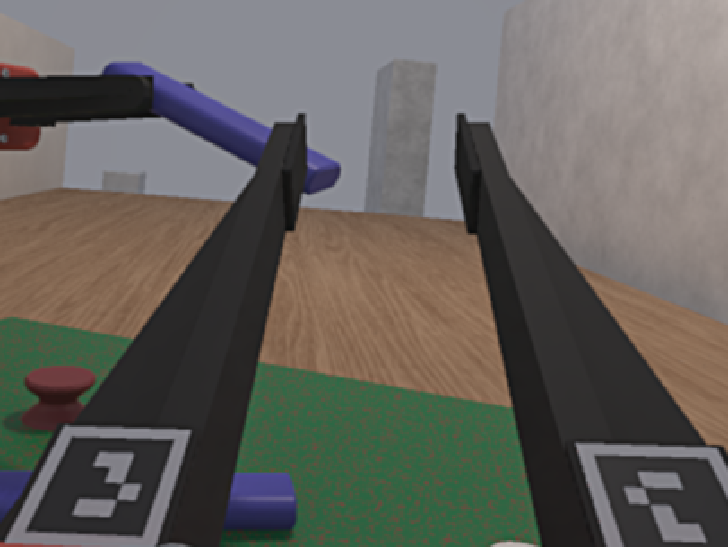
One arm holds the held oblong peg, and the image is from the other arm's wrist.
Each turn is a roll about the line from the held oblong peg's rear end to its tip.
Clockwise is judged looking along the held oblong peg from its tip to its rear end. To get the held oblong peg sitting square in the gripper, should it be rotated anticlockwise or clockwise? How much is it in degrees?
9 degrees clockwise
